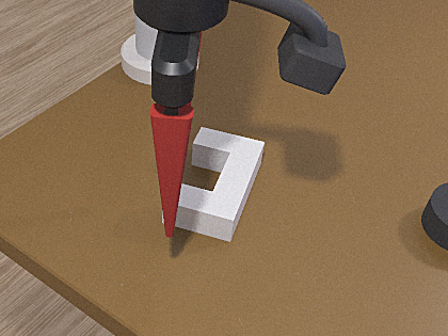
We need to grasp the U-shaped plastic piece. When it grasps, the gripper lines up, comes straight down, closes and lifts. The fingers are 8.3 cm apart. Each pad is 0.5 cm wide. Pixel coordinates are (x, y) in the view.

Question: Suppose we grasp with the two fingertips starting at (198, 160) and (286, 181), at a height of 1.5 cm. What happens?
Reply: It's held firmly, and lifts cleanly.
